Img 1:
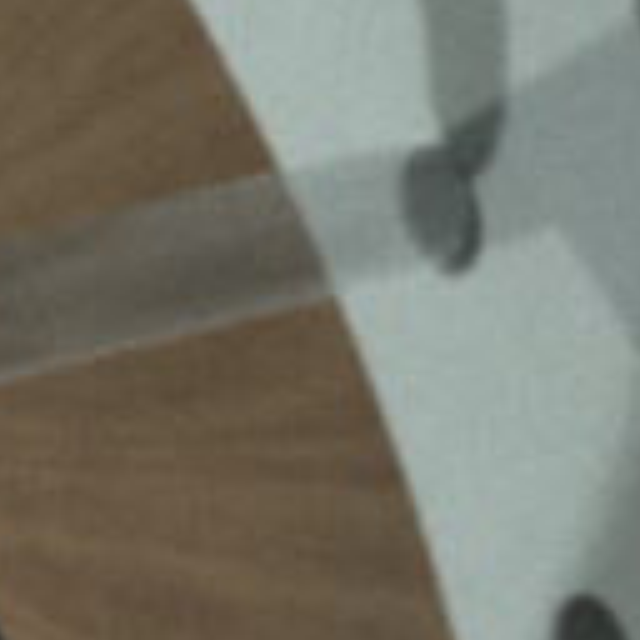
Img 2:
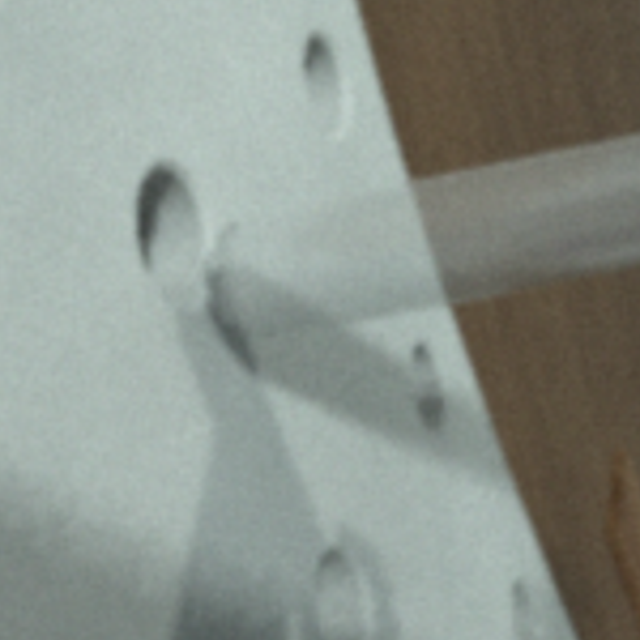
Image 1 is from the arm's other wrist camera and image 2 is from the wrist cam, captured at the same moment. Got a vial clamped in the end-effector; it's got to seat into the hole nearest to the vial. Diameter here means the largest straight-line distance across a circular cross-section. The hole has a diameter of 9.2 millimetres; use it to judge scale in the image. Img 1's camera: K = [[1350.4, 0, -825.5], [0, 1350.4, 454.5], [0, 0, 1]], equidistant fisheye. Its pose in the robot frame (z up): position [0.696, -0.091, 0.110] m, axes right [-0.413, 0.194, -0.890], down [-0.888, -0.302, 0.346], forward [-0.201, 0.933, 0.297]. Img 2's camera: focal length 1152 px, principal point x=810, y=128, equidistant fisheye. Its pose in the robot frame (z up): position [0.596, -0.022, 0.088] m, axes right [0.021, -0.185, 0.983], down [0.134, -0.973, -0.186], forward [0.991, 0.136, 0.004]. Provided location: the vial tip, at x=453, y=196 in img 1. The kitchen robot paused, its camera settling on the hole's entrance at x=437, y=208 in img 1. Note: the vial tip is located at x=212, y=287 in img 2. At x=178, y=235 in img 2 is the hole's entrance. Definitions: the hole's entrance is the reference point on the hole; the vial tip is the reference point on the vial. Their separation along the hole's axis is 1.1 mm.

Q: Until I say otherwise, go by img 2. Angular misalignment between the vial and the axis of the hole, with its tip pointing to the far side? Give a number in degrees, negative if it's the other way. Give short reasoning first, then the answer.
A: If it were straight, the vial would be seen about 60° from end-on
It's seen about 67° from end-on
Its rear end leans 67 - 60 = 7° to the far side, so its tip points to the near side
So: -7
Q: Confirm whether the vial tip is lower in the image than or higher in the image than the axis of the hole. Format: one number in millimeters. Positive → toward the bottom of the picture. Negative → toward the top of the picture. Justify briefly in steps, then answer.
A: Tip at x=212, y=287, hole at x=178, y=235
Gap along the axis ≈ 1.1 mm
Pushed straight in, it lands at x=198, y=289
Its miss has a component of 57.0 px toward the bottom of the picture
Scale that way ≈ 15.04 px/mm
Offset = 57.0 / 15.04 = 3.8 mm
So: 3.8
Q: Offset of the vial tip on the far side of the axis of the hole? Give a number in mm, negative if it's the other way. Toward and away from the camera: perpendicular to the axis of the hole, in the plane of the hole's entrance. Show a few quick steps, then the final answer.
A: Img 2: tip at x=212, y=287, hole at x=178, y=235
Img 1: tip at x=453, y=196, hole at x=437, y=208
Let g be the gap along the axis, d the offset away from img 2's camera, and s the offset downward in img 2
s ≈ 3.8 mm
In img 2 it looks 1.6 mm out along the axis: 0.85 g + 0.52 d - 0.01 s = 1.6
In img 1 it looks -0.3 mm across the axis (down is positive): -0.96 d + 0.27 s = -0.3
Solving: g = 1.1 mm, d = 1.4 mm
So: 1.4
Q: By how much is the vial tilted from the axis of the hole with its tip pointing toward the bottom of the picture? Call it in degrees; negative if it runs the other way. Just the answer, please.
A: 1
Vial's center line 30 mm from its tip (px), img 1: x=93, y=286
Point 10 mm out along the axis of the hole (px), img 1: x=338, y=253
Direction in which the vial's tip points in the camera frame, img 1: [0.93, -0.22, -0.30]
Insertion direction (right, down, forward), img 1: [0.89, -0.35, -0.30]
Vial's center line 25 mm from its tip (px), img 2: x=566, y=215
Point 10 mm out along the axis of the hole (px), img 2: x=306, y=210
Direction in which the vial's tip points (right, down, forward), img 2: [-0.97, 0.20, -0.13]
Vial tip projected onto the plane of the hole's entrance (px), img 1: x=463, y=191
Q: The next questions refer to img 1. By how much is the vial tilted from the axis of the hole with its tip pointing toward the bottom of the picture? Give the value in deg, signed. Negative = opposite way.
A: 7
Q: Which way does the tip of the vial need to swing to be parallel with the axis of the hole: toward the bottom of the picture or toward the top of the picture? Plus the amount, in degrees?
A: Up, 7 deg
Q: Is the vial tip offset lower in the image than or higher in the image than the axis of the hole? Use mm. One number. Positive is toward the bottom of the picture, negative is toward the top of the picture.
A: -0.3
